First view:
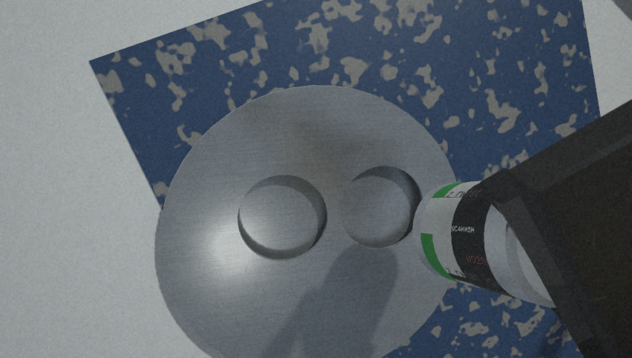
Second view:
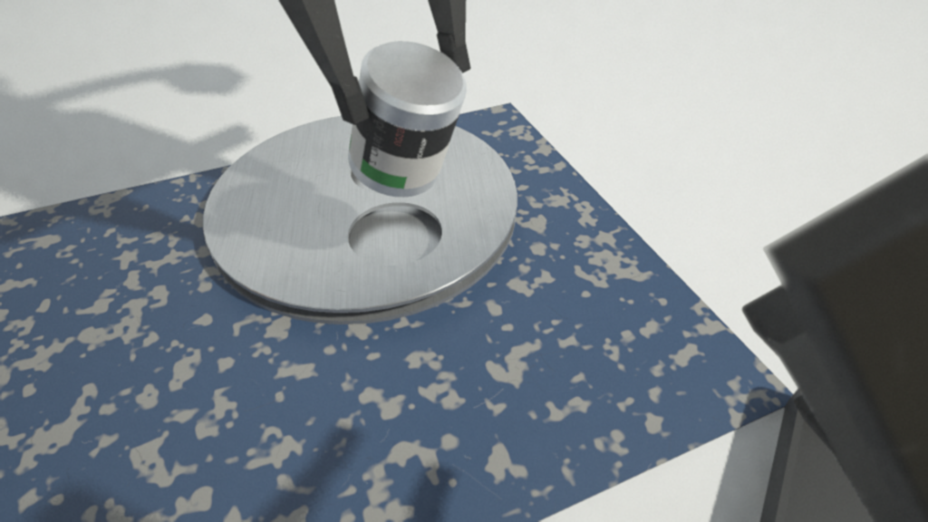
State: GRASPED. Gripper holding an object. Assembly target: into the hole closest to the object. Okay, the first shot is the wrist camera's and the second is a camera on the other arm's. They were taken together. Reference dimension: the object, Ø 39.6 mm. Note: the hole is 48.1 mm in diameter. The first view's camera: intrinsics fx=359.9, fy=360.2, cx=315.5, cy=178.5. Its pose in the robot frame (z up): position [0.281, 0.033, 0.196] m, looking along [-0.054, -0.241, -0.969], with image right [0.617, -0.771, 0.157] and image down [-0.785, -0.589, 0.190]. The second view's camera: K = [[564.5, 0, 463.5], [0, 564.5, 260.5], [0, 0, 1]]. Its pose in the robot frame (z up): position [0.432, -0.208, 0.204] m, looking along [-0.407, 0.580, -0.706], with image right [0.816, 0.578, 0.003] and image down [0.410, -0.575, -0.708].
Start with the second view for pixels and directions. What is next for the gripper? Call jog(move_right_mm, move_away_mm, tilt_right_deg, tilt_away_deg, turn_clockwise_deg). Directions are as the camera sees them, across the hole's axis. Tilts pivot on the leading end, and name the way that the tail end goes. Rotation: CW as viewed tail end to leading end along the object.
jog(-2.7, 12.5, -13, 12, 0)
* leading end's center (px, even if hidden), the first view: (449, 230)
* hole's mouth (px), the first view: (382, 208)
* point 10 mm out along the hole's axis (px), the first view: (388, 213)
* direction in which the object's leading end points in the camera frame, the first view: [-0.33, 0.07, 0.94]
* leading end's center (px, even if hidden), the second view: (393, 165)
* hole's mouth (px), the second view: (395, 232)
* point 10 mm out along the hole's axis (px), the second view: (393, 217)
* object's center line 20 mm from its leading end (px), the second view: (402, 131)
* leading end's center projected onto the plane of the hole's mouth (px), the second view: (402, 248)
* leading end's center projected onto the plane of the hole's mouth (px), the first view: (403, 201)
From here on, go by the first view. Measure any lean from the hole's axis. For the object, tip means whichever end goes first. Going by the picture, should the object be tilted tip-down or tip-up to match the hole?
tip-up
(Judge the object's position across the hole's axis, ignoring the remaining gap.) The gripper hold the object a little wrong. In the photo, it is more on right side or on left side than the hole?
Right side
